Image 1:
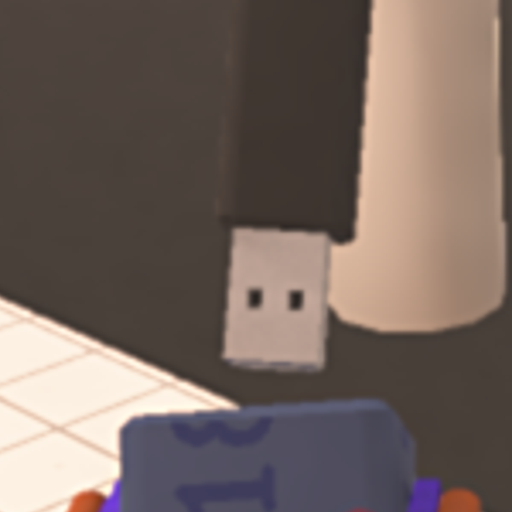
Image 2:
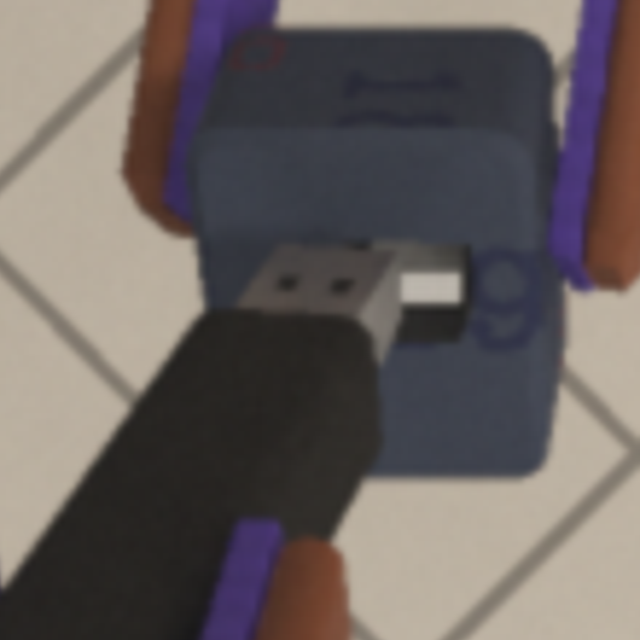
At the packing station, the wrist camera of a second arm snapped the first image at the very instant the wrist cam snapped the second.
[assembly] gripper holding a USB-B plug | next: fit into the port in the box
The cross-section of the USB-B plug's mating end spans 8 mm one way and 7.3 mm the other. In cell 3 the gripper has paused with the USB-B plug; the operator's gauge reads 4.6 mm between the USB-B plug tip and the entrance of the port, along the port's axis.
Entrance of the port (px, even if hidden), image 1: (241, 424)
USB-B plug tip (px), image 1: (276, 367)
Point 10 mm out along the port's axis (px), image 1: (238, 315)
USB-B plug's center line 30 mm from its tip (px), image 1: (301, 39)
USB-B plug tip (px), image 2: (343, 296)
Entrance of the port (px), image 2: (410, 293)
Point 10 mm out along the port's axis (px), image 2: (390, 374)
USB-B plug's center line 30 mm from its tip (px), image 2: (197, 532)
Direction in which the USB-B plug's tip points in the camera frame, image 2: [0.14, -0.46, 0.87]
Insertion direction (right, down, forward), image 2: [0.02, -0.54, 0.84]
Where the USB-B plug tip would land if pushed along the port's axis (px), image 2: (353, 260)
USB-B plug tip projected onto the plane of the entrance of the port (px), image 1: (278, 418)
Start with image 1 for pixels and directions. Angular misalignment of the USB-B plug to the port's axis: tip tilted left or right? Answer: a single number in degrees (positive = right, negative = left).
-6.2
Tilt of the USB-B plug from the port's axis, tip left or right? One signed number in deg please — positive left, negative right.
6.2
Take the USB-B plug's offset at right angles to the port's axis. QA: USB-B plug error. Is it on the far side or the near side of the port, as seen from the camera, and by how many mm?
Near side, 3.1 mm
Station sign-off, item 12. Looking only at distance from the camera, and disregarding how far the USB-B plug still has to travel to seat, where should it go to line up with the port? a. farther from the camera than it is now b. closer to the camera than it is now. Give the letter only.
a
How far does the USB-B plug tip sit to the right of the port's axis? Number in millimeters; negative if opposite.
3.2
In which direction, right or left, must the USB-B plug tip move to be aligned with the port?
Left
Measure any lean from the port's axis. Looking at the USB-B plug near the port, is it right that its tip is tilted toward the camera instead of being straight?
No
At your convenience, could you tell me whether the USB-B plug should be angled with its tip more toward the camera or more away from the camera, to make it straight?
Toward
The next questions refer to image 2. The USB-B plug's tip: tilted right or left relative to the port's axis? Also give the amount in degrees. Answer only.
Right, 8.1°
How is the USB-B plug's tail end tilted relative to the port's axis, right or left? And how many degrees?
Left, 8.1°
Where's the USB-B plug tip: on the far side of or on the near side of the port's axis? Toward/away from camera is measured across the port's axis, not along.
Near side
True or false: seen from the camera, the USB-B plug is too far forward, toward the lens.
True
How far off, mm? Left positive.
4.2 mm
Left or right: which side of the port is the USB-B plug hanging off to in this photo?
left
